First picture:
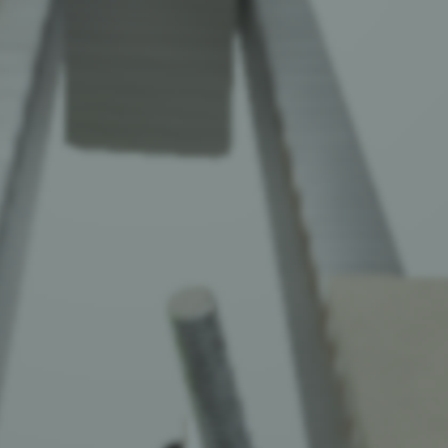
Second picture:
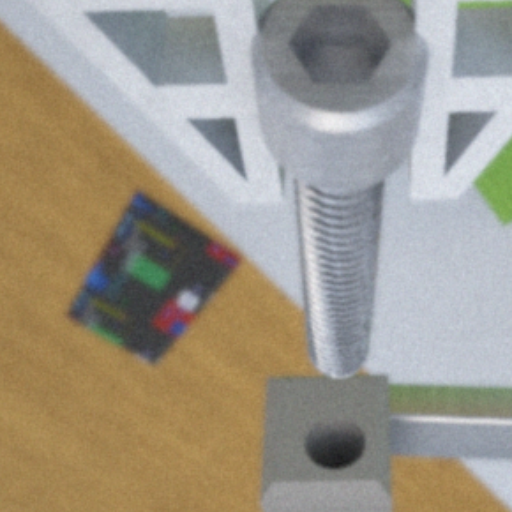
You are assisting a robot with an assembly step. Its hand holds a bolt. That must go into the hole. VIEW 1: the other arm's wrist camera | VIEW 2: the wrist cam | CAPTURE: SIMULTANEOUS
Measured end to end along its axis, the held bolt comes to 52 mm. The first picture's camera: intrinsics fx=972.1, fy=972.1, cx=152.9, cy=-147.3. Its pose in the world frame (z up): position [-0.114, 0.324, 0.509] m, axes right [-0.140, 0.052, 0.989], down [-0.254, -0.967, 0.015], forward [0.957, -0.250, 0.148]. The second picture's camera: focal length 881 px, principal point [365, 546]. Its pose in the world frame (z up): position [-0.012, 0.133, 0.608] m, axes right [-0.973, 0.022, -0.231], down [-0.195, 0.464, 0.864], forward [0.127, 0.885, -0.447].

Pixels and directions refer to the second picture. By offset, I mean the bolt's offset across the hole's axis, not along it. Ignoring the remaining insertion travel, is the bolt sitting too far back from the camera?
No.
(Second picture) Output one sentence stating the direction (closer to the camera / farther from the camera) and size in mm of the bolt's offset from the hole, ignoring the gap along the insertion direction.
The bolt is 3.6 mm closer to the camera.
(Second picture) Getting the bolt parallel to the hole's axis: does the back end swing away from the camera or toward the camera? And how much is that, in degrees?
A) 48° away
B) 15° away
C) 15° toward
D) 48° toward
B
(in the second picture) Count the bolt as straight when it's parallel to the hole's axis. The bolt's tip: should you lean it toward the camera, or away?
toward
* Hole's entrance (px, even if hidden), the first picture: [171, 132]
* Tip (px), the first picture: [189, 299]
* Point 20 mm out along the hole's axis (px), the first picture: [169, 247]
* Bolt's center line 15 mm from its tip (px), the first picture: [211, 384]
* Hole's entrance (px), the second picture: [335, 442]
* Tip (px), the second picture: [338, 349]
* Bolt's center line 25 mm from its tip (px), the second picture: [339, 246]
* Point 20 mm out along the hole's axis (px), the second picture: [325, 364]
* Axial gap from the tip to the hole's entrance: 27.4 mm
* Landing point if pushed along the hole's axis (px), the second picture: [349, 461]
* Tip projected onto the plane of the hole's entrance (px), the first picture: [193, 141]
